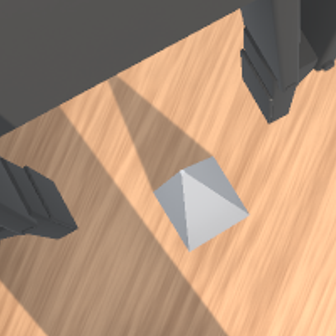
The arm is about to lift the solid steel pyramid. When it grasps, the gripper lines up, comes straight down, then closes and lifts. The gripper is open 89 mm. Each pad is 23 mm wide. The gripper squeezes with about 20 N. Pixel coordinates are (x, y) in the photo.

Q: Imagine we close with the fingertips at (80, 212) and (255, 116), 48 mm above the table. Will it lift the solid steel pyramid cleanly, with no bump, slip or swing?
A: Yes.
